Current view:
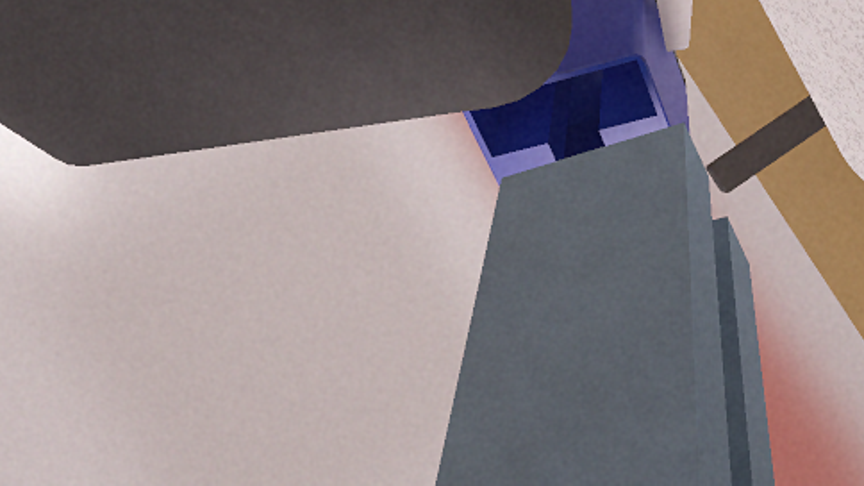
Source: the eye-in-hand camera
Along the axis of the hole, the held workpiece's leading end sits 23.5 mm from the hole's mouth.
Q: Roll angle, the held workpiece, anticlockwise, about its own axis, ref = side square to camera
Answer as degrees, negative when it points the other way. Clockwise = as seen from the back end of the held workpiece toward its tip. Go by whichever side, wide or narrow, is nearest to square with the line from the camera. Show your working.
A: Across its tip, its midline runs from (541, 245) to (718, 196)
Square to the camera, that would run from (533, 217) to (723, 226)
So it's rolled about 24° anticlockwise
So: 24

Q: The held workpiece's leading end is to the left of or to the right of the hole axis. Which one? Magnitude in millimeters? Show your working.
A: Tip at (627, 221), hole at (580, 152)
Gap along the axis ≈ 23.5 mm
Pushed straight in, it lands at (628, 143)
Its miss has a component of 48.1 px to the right
Scale that way ≈ 4.93 px/mm
Offset = 48.1 / 4.93 = 9.8 mm
So: 9.8 mm right

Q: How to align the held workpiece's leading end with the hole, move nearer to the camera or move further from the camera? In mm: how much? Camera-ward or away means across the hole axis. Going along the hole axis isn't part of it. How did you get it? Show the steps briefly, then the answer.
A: Tip at (627, 221), hole at (580, 152)
Gap along the axis ≈ 23.5 mm
Pushed straight in, it lands at (628, 143)
Its miss has a component of 12.2 px nearer to the camera
Scale that way ≈ 3.96 px/mm
Offset = 12.2 / 3.96 = 3.1 mm
So: 3.1 mm further

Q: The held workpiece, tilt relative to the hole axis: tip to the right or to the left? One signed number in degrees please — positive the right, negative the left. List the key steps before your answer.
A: Tip at (627, 221)
30 mm back along its center line: (622, 354)
If it were straight, that would be at (626, 353)
The difference has a component of 3.2 px to the left
At about 6.51 px/mm, that's 3.2 / 6.51 = 0.5 mm
Its back end leans asin(0.5 / 30) = 1° that way, so its tip points to the right
So: 1

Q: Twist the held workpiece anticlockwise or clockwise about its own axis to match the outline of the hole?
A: clockwise

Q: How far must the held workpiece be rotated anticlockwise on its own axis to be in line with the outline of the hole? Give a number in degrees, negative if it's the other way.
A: -4

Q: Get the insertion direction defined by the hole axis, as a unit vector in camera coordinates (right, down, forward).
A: [0.05, -0.51, 0.86]

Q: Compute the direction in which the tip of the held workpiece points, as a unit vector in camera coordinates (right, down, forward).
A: [0.07, -0.51, 0.86]

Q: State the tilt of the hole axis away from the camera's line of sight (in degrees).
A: 38

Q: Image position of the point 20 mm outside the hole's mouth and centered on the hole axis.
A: (574, 218)

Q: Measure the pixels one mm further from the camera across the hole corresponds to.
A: 3.9

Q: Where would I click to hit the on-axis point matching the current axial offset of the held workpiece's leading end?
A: (573, 231)
